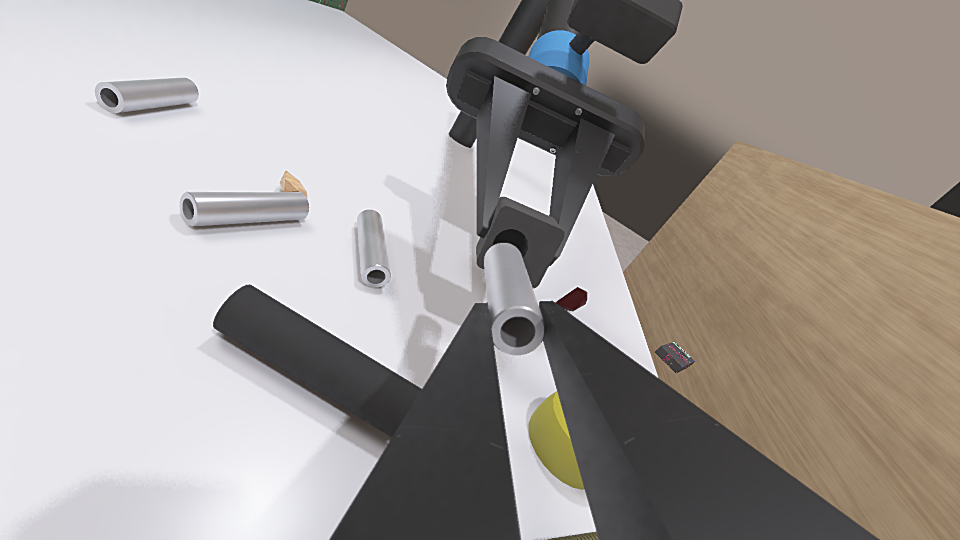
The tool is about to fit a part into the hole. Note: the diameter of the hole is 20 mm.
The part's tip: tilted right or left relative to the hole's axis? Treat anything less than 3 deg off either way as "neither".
neither
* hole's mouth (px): (510,246)
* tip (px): (503,261)
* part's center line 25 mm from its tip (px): (506,279)
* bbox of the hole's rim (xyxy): [492, 229, 528, 263]
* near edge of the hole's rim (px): (506,229)
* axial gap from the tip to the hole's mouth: 23.6 mm
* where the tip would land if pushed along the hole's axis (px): (500,247)
